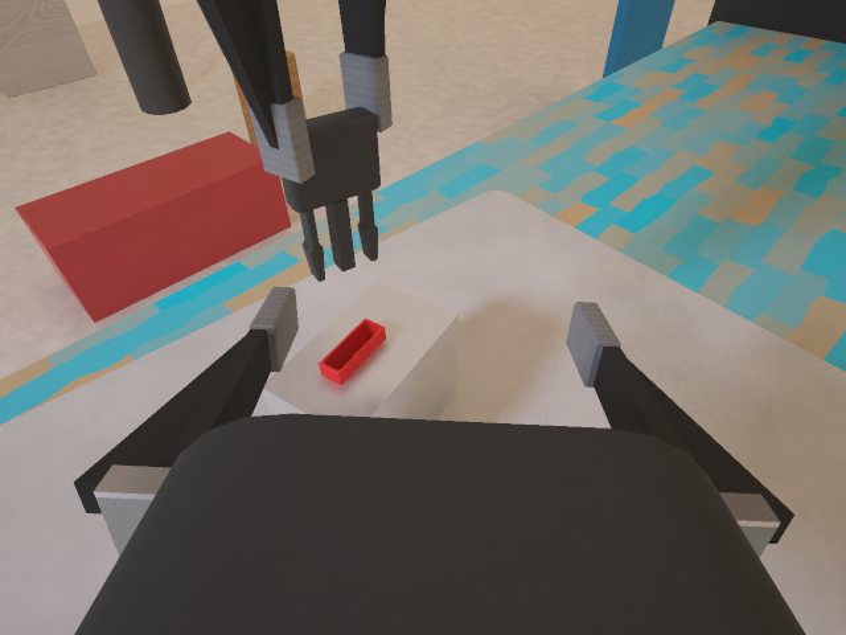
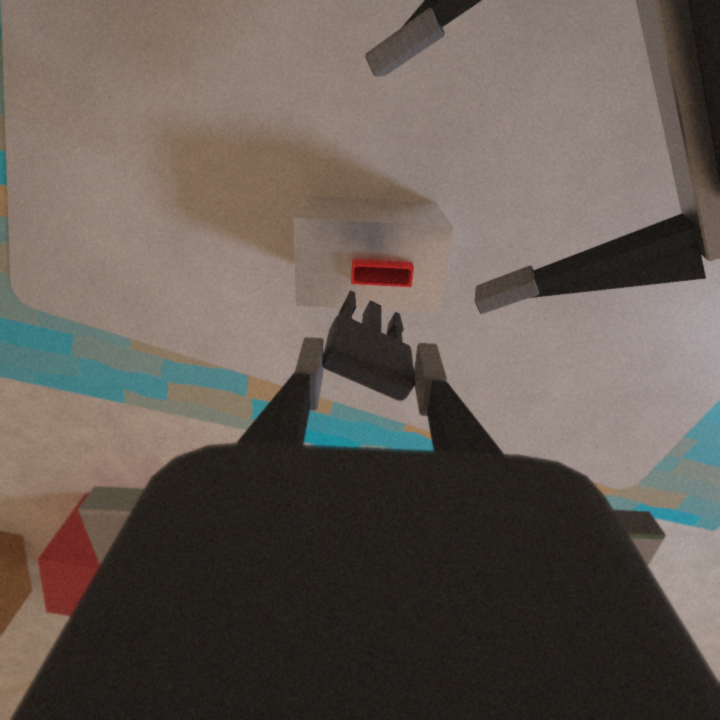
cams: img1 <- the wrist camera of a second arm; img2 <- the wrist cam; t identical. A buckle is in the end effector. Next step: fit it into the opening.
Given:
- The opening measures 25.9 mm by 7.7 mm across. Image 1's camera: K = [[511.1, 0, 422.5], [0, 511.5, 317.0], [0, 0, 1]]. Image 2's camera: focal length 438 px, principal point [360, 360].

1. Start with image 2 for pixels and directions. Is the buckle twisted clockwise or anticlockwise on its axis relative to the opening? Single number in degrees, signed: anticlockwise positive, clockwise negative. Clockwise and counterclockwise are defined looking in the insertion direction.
-23

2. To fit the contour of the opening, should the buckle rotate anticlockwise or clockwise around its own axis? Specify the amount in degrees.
23° anticlockwise

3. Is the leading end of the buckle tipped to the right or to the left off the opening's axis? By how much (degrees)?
2° right

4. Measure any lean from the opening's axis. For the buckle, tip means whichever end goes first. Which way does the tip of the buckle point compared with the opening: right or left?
Right

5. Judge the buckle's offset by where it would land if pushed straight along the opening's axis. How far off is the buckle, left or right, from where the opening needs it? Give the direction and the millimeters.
5 mm left

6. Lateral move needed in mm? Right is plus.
5 mm

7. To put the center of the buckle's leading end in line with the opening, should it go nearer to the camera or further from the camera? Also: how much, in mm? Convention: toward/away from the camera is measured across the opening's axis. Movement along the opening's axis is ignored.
2 mm nearer

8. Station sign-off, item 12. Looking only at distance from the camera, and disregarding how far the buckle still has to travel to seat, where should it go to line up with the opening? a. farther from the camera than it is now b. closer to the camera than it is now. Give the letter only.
b

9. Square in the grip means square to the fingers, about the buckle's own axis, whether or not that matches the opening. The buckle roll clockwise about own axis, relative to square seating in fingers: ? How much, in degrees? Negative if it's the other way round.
+23
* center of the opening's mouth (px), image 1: [352, 344]
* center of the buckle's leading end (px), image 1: [344, 265]
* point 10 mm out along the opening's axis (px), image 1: [349, 325]
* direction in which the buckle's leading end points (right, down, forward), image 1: [0.01, 0.74, 0.68]
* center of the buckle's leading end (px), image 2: [372, 308]
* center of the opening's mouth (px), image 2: [382, 275]
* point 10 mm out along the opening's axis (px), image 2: [382, 283]
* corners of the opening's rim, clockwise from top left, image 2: [354, 266], [411, 269], [409, 285], [353, 282]
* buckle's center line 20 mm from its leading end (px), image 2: [370, 331]
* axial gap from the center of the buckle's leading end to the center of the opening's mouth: 33 mm
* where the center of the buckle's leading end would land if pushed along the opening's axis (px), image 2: [371, 280]
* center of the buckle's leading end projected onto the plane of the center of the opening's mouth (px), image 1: [355, 334]

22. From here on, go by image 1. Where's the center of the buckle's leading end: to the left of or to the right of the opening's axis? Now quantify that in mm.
2 mm right
